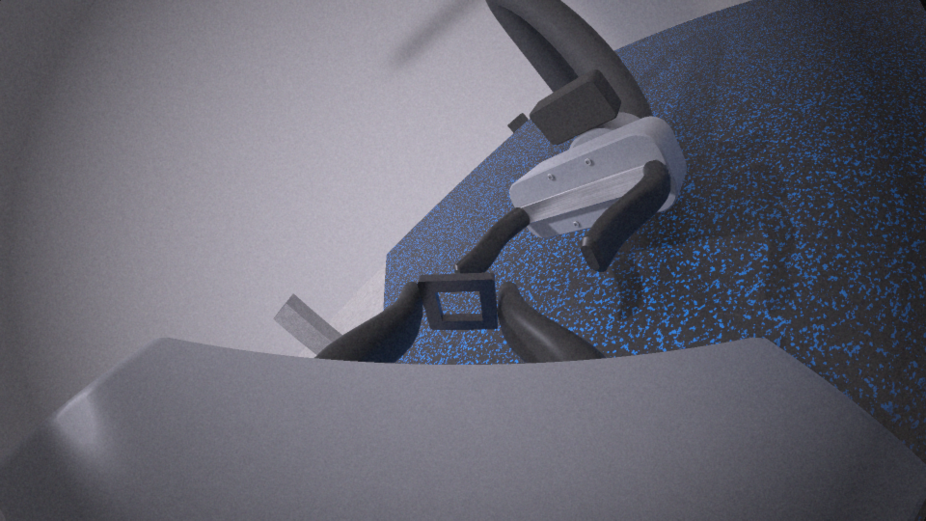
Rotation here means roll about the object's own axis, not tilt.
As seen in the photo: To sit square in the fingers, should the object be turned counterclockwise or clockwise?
Clockwise
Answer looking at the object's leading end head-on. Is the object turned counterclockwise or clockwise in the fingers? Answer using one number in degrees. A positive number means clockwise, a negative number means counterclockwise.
7
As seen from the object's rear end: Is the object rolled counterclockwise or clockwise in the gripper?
Counterclockwise
